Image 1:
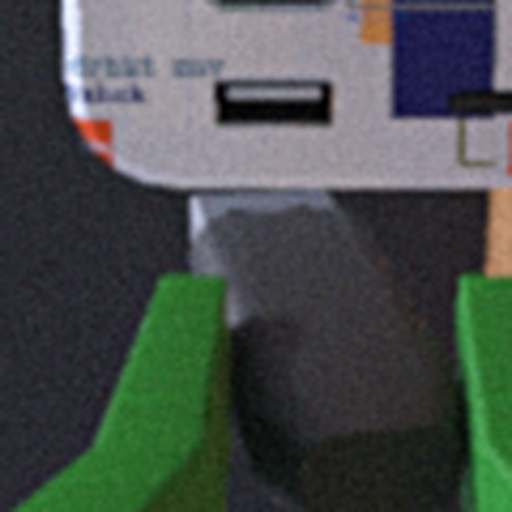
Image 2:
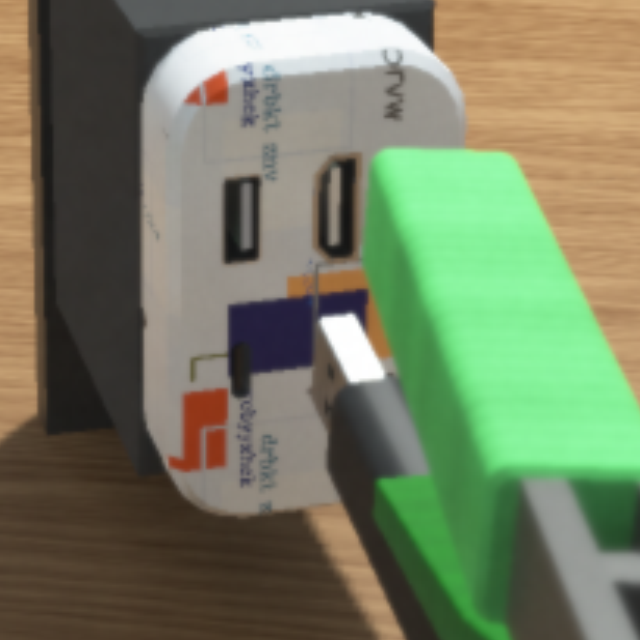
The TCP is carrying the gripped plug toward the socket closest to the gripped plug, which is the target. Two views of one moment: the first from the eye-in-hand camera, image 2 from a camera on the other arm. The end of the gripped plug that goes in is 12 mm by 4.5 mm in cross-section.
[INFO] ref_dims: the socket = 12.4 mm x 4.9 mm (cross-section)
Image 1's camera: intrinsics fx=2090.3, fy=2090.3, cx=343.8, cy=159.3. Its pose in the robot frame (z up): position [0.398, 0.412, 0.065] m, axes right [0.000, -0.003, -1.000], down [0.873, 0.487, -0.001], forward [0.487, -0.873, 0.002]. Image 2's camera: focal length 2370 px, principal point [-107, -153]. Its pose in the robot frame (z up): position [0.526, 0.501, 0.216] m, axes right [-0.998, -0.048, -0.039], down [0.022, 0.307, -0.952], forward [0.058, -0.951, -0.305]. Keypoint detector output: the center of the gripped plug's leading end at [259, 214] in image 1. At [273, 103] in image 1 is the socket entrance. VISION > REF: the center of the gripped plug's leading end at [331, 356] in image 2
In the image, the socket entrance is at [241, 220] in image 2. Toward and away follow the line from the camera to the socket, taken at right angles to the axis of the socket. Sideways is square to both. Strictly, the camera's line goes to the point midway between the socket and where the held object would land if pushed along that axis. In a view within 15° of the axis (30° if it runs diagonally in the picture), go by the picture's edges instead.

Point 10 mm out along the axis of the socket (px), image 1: [269, 130]
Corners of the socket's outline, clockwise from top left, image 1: [214, 80], [332, 80], [332, 125], [214, 125]
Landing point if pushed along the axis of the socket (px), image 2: [240, 220]
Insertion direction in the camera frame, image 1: [0.00, -0.30, 0.96]
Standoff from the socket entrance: 36 mm
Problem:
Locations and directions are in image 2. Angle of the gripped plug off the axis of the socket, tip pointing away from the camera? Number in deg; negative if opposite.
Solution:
-9.4
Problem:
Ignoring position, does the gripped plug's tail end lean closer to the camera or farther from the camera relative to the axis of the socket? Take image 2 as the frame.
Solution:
Farther
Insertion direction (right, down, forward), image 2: [-0.16, -0.30, 0.94]
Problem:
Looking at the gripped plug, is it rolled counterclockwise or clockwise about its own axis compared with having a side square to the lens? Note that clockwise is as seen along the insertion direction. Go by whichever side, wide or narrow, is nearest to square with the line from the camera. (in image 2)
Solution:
Clockwise
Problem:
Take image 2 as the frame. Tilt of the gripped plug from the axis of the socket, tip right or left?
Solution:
Right
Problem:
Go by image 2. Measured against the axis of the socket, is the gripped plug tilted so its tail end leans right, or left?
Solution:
Left
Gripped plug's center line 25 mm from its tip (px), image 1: [306, 317]
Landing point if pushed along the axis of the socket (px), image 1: [273, 104]
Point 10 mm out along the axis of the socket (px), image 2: [264, 254]
